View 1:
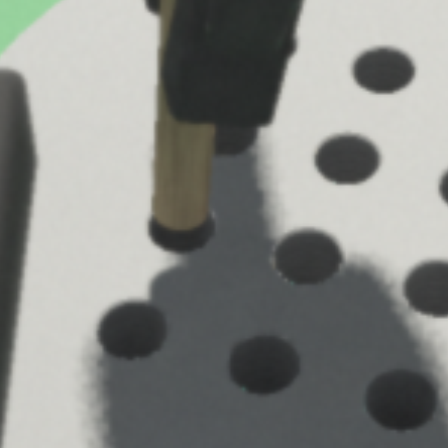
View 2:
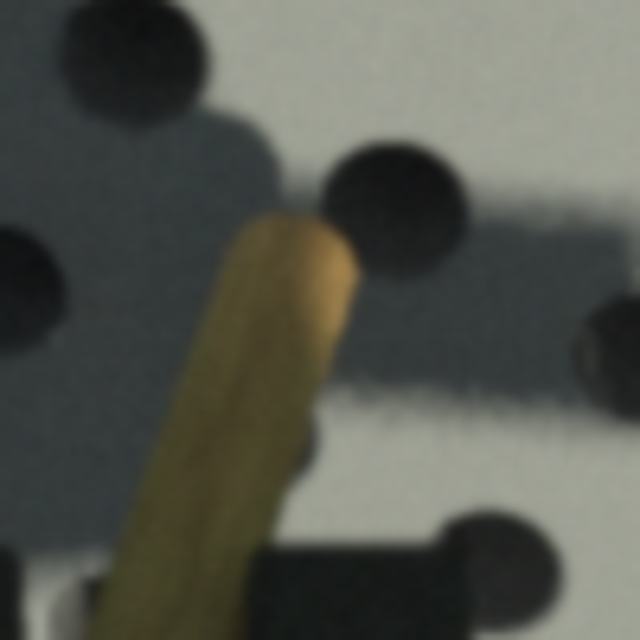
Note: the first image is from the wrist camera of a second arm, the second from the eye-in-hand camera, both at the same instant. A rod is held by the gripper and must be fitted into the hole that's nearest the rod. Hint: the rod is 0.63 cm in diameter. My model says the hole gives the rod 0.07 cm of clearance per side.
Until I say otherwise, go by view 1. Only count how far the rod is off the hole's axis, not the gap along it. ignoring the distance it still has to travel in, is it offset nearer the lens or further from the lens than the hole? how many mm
nearer the lens, 4.2 mm
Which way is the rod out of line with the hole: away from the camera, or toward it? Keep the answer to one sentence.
It is out of line toward the camera.
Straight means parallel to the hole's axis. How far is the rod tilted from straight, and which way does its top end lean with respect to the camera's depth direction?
2 degrees, top end toward the camera
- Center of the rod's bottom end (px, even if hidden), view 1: (179, 211)
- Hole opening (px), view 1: (181, 225)
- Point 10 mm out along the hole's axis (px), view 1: (175, 168)
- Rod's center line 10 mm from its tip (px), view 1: (183, 153)
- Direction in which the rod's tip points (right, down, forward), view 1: [-0.08, 0.68, 0.73]
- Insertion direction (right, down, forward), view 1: [0.02, 0.70, 0.71]
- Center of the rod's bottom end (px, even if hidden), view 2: (292, 264)
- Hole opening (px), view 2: (392, 213)
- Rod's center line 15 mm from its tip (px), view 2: (236, 428)
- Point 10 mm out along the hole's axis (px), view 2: (372, 296)
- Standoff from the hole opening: 7.6 mm
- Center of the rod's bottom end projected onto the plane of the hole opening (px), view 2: (310, 203)
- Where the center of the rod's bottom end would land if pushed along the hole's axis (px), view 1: (184, 253)
